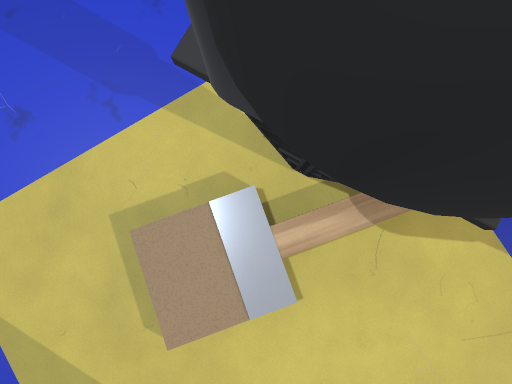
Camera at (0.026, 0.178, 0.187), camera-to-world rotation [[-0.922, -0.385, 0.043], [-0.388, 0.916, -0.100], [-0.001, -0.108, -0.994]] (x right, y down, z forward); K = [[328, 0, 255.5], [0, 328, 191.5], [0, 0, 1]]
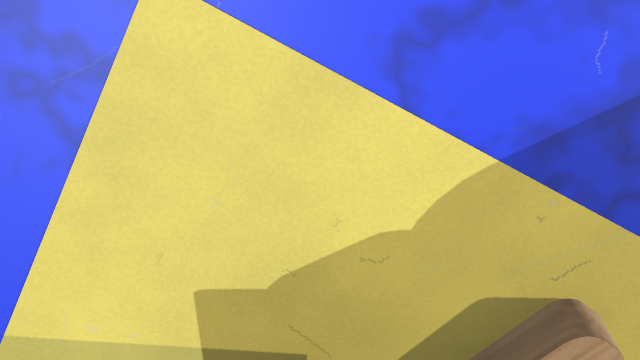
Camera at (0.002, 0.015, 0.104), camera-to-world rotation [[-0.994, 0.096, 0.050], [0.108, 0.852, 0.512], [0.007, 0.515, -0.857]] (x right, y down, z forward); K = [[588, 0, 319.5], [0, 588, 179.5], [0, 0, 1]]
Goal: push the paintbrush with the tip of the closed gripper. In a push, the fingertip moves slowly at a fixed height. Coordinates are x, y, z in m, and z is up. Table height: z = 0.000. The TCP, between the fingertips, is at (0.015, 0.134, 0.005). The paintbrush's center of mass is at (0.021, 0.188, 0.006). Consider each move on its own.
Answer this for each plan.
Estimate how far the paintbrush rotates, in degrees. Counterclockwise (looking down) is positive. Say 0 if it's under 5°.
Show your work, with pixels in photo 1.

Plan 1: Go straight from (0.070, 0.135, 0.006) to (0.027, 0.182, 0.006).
Center of mass: (258, 248)
Path: (214, 128) to (252, 234)
The line of the push goes through the center of mass.
That leaves almost no lever to turn it.
Answer: 0

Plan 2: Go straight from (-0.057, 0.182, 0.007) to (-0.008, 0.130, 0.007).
Center of mass: (258, 248)
Path: (395, 295) to (345, 171)
Looking along the push, its line passes 0.061 m right of the center of mass.
Pushing on the right turns it counterclockwise.
Answer: 24

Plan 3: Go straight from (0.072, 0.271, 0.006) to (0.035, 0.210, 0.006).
Center of mass: (258, 248)
Path: (108, 357) to (219, 276)
The line of the push goes through the center of mass.
That leaves almost no lever to turn it.
Answer: 0
